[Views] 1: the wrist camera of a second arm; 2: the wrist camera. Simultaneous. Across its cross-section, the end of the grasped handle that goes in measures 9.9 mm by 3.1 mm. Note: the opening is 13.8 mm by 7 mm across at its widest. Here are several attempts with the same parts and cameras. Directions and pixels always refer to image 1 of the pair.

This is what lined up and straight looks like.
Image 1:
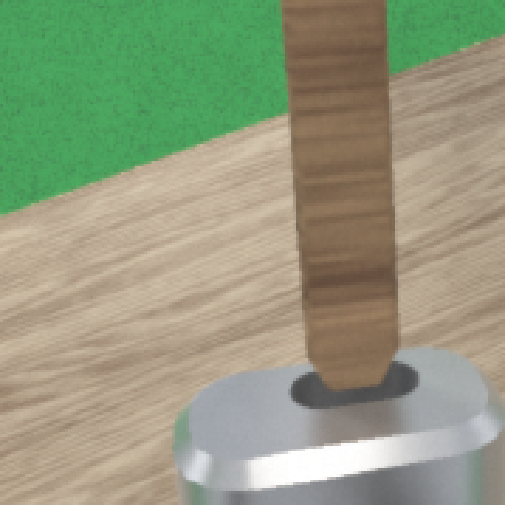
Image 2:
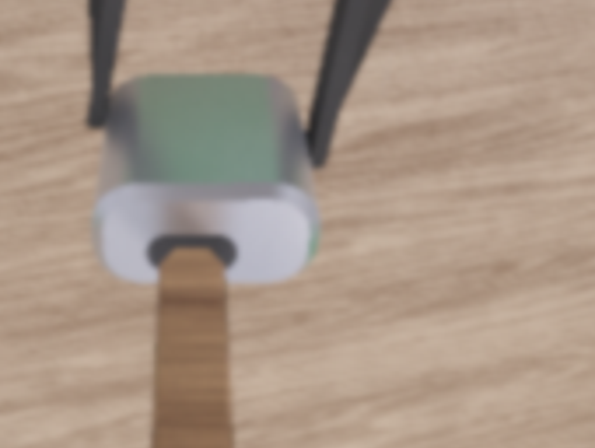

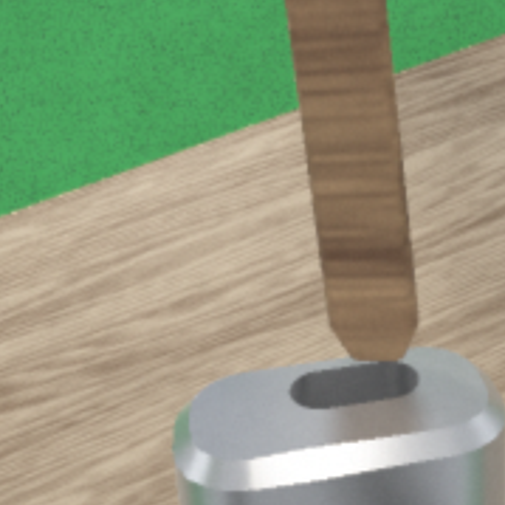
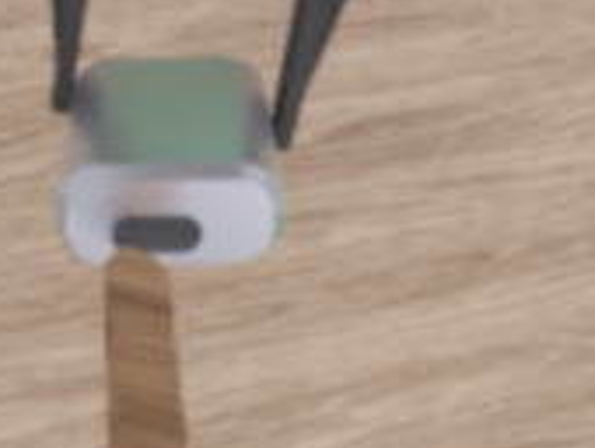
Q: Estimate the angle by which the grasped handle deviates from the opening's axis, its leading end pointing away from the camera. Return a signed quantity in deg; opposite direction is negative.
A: +0.6
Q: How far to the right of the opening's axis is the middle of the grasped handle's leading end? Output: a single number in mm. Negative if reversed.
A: +3
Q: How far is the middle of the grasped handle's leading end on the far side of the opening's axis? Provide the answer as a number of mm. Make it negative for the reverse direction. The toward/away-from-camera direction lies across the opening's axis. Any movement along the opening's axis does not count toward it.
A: +3
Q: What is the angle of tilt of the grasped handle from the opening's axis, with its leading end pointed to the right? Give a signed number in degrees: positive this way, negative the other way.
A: +3.7
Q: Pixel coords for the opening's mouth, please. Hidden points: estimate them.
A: (354, 384)
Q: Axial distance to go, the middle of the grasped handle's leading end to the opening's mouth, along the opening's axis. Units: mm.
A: 1 mm

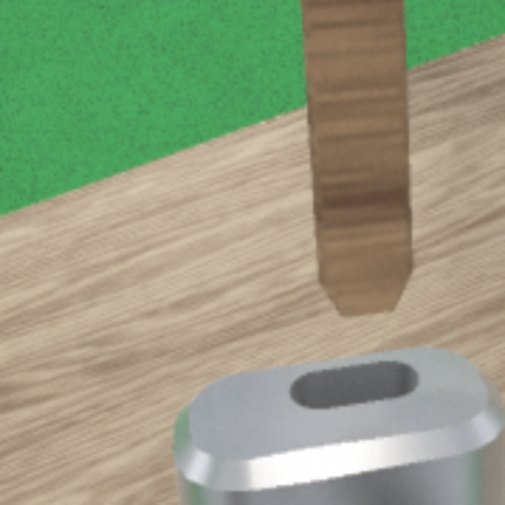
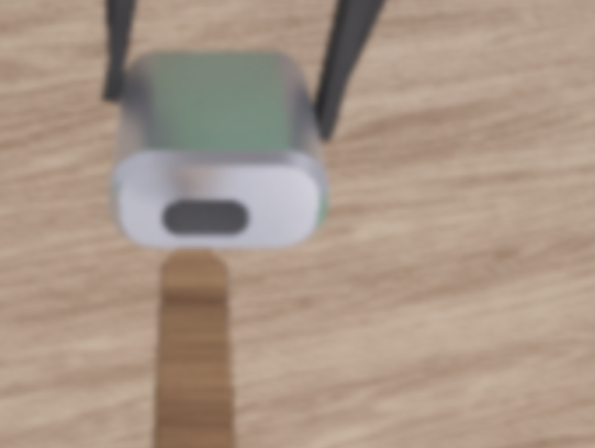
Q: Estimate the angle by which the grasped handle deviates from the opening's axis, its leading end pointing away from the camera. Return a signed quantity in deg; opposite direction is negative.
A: -0.2
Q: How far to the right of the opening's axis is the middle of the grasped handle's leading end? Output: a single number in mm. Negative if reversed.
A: +2
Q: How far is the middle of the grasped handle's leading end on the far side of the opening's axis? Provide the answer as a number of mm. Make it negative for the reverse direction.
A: +1
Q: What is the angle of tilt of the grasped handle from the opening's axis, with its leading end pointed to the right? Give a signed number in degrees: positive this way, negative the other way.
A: -0.2
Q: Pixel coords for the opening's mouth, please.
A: (354, 384)
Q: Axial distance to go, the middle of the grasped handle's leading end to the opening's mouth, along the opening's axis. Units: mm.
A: 8 mm

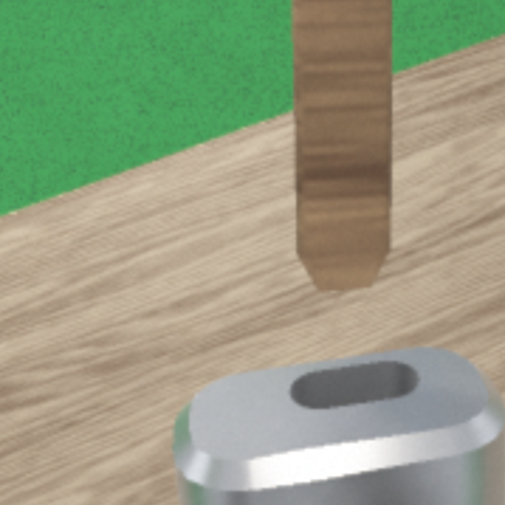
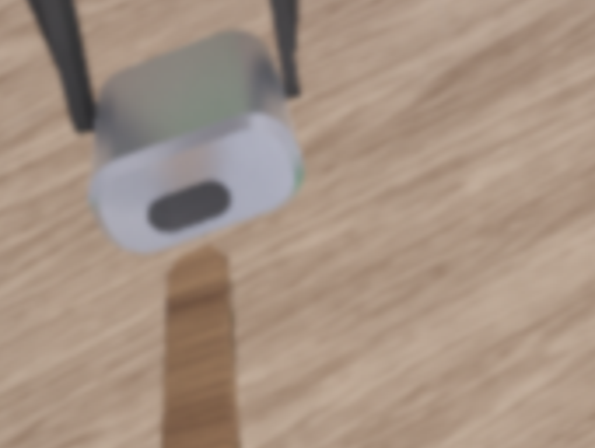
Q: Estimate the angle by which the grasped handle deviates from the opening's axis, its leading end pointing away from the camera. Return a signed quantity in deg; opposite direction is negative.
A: -2.7
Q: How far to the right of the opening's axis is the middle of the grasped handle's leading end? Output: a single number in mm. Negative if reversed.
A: -1
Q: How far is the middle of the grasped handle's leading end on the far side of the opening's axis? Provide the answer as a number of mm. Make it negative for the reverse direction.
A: +2
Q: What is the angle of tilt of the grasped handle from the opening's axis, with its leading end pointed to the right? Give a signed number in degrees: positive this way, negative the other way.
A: -2.7
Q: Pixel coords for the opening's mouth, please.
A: (354, 384)
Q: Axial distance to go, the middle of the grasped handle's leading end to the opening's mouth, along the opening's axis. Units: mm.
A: 10 mm
